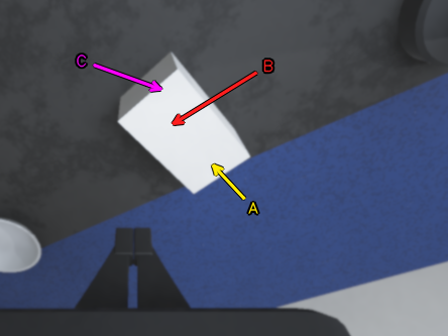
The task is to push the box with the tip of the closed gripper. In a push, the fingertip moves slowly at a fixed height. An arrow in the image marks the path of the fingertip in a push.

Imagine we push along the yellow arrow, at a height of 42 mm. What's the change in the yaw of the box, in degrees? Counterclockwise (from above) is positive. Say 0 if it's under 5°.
0
